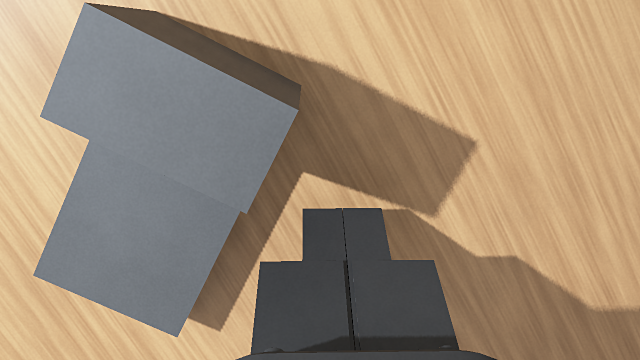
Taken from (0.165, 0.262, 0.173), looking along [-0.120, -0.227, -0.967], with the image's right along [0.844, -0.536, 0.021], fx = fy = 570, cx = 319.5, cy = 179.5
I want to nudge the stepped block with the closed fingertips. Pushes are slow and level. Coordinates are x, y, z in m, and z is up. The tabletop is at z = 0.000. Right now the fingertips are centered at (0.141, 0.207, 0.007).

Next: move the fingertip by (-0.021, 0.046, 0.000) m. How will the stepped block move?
It slides along with almost no turn.
